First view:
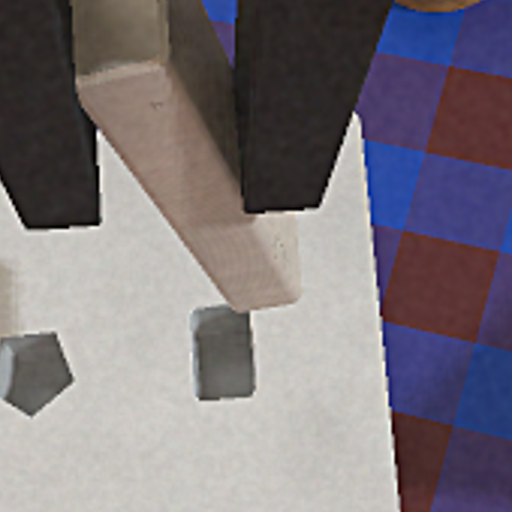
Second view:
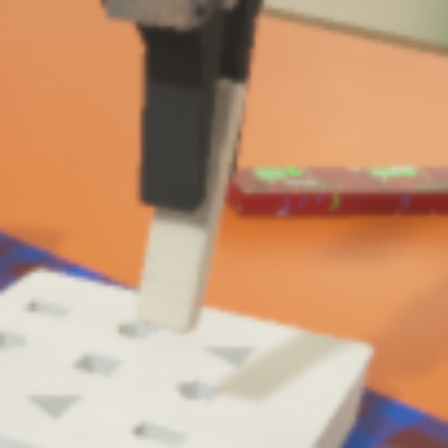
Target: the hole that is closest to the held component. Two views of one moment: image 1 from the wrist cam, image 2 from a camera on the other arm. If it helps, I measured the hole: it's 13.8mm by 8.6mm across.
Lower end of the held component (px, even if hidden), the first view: (263, 253)
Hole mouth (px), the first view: (222, 351)
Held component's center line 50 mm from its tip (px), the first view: (119, 9)
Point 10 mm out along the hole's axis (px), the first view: (216, 329)
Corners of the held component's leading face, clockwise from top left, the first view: (228, 209), (289, 197), (298, 300), (236, 310)
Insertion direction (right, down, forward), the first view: [0.14, 0.18, 0.97]
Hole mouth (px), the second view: (160, 433)
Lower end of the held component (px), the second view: (166, 325)
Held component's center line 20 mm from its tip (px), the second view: (182, 237)
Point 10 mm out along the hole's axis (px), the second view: (164, 398)
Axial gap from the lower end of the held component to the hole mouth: 0.033 m
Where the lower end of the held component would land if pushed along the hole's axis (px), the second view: (151, 445)
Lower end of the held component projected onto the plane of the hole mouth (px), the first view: (273, 343)
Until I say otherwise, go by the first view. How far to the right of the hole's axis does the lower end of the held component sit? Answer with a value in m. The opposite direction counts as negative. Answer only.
0.007
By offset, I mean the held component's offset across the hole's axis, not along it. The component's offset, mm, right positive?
7 mm
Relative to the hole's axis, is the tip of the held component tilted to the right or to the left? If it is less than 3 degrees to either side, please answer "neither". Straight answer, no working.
Right
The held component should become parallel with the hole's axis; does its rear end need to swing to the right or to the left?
Right
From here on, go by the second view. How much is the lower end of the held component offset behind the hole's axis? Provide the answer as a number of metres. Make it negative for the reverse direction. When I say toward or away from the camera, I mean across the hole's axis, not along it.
-0.007
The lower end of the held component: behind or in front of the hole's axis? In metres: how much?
In front, 0.007 m
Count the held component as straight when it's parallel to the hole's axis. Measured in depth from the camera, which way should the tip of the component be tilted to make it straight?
Away from the camera
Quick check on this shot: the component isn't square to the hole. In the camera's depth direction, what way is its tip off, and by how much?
Toward the camera, 9.3°
